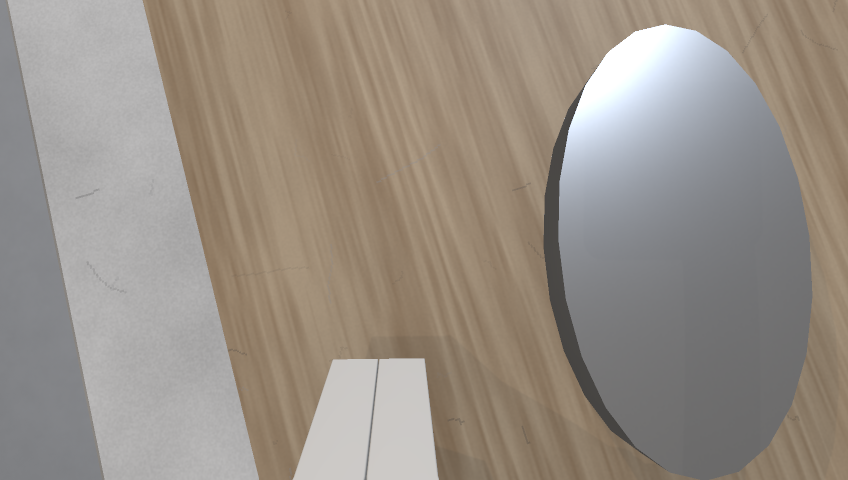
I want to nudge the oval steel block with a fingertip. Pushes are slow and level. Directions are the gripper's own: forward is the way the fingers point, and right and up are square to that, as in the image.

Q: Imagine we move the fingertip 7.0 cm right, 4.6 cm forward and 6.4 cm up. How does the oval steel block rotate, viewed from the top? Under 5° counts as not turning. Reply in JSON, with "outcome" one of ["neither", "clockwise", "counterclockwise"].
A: {"outcome": "clockwise"}
